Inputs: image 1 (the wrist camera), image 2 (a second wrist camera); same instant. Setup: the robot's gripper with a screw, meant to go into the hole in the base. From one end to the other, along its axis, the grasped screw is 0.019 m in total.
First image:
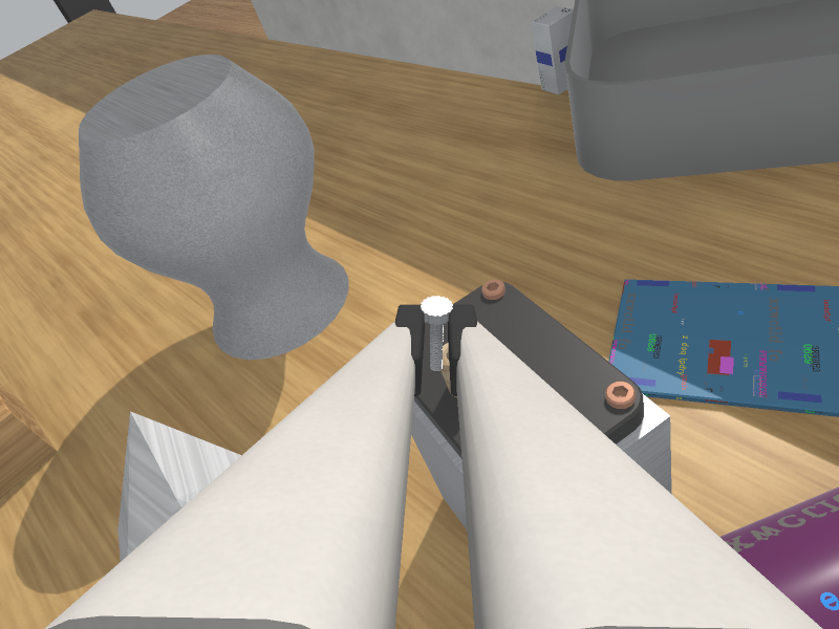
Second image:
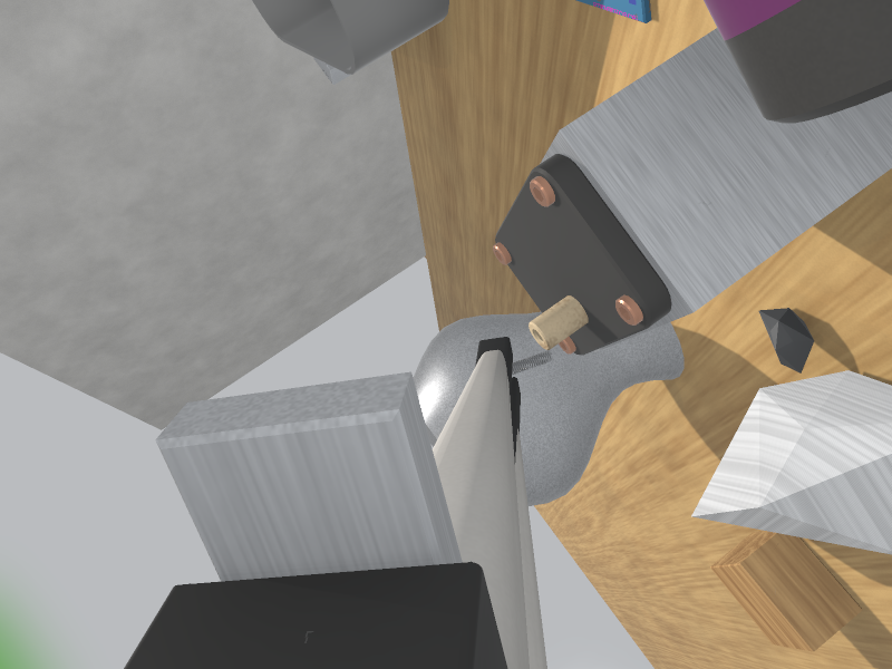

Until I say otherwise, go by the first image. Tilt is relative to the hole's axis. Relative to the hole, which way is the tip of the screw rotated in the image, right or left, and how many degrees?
Left, 15.8 degrees
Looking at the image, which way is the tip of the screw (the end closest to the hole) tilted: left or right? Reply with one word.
left
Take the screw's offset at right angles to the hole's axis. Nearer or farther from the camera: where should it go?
farther
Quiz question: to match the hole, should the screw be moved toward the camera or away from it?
Away from it
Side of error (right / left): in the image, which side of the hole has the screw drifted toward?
Left
